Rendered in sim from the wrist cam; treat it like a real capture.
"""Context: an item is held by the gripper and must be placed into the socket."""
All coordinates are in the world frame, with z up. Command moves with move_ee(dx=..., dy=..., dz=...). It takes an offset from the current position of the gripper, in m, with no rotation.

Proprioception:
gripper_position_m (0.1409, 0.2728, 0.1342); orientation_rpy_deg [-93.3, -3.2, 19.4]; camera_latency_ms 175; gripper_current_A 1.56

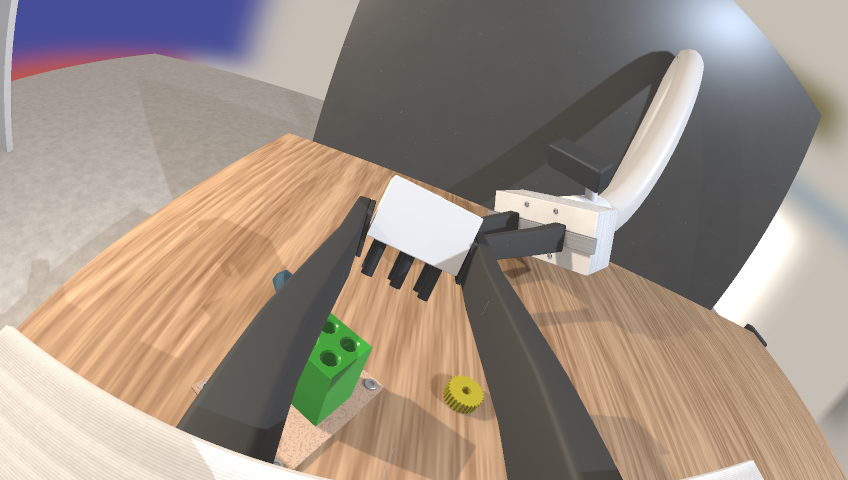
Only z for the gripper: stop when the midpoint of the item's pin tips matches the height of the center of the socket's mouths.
move_ee(dx=0.0000, dy=0.0000, dz=-0.0247)

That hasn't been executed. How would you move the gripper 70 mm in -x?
move_ee(dx=-0.0700, dy=0.0000, dz=0.0000)
